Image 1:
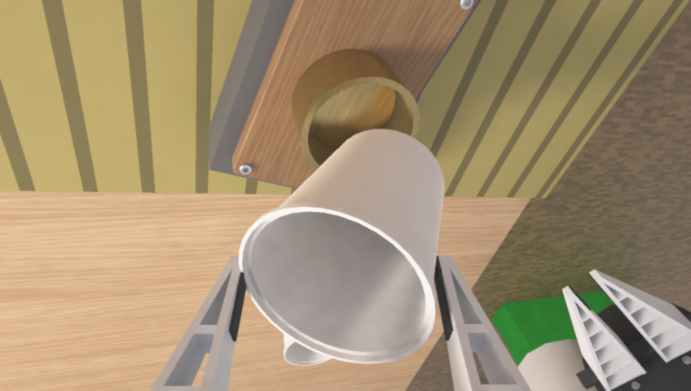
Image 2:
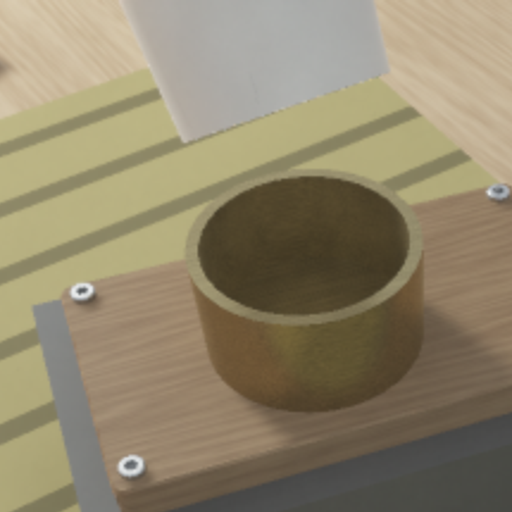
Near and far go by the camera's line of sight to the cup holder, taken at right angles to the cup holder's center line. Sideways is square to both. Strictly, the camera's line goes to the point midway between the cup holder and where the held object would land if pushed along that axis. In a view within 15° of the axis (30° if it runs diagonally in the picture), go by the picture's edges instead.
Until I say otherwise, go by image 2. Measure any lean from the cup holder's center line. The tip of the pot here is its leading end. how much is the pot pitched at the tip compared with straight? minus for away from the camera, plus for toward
+32°
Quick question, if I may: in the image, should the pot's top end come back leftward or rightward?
It should come back 13° rightward.
